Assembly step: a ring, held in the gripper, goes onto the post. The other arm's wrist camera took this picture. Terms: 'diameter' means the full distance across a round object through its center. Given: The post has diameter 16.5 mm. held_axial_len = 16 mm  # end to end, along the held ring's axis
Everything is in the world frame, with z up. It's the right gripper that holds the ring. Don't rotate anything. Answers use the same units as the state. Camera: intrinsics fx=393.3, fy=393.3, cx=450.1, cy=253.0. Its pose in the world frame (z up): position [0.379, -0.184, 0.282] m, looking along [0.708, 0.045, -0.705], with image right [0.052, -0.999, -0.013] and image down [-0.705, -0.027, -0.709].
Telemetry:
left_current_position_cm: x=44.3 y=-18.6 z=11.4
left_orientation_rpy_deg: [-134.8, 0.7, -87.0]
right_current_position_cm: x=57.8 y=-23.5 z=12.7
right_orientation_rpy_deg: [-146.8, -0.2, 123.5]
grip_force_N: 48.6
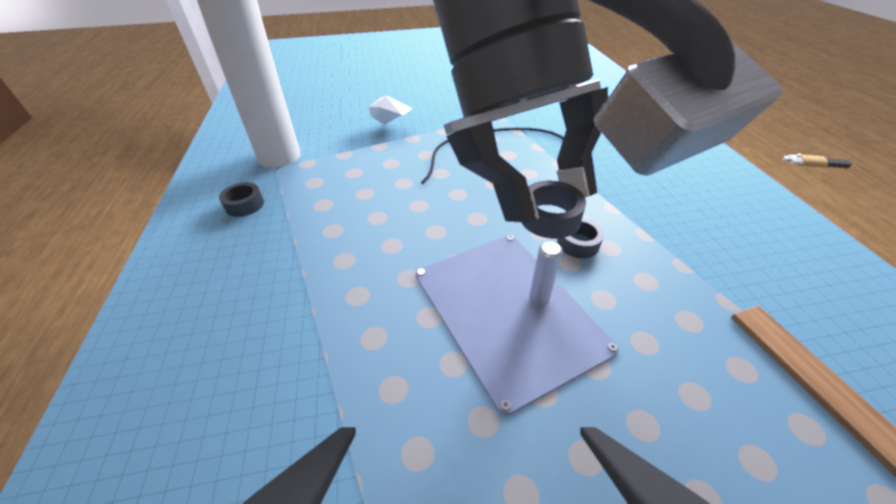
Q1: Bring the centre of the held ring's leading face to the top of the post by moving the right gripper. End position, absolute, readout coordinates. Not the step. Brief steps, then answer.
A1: Now at x=57.8 y=-23.5 z=12.7
Move by x=0.4 y=-0.6 z=-3.0
x: 57.8 + 0.4 = 58.2
y: -23.5 - 0.6 = -24.1
z: 12.7 - 3.0 = 9.7
So: x=58.2 y=-24.1 z=9.7
